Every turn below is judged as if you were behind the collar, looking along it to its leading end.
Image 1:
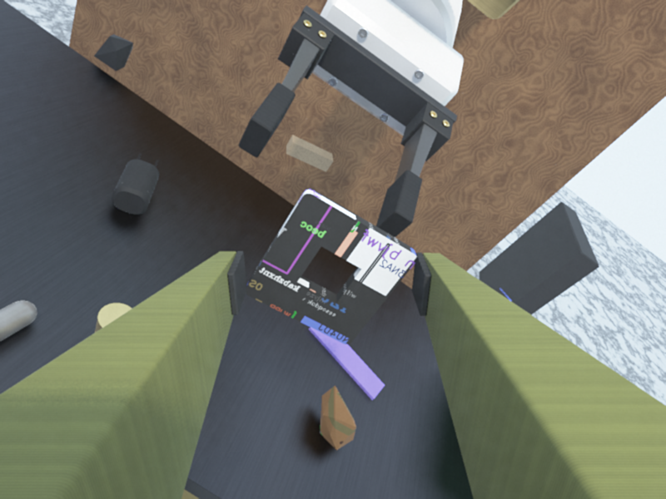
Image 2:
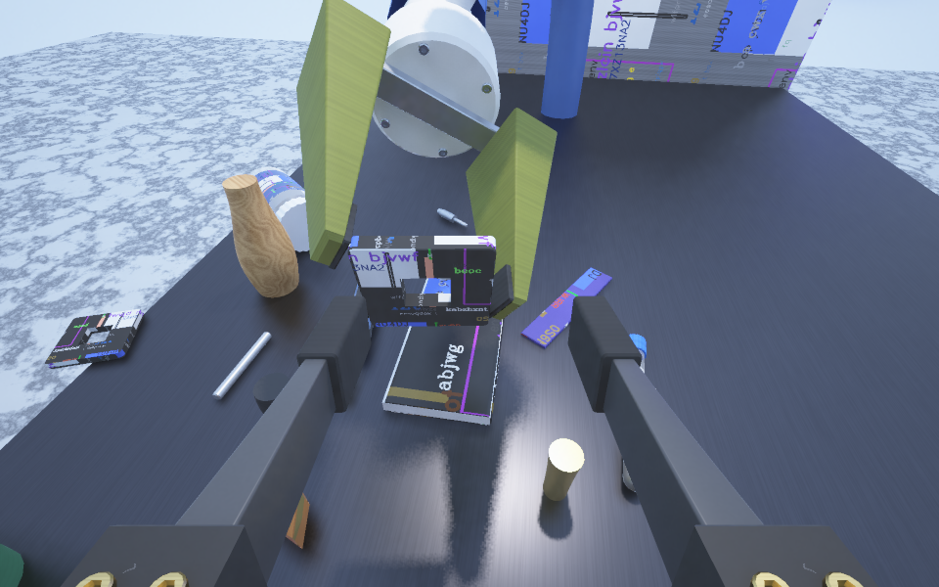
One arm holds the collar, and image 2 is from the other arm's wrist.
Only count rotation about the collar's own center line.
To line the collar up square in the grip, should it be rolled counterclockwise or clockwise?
Counterclockwise
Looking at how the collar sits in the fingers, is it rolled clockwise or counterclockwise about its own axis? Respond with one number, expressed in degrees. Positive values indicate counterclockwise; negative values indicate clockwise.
-31
